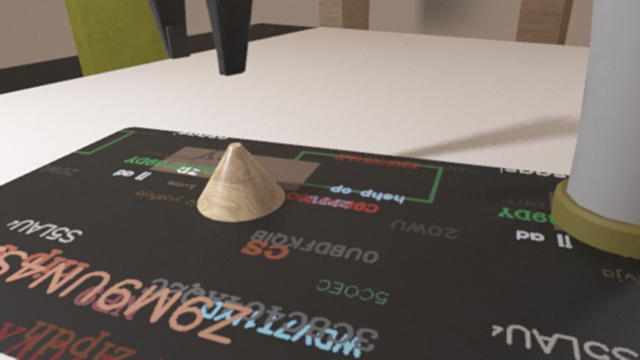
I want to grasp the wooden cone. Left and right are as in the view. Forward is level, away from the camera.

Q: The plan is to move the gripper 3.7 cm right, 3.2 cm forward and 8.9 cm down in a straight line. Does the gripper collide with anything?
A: No
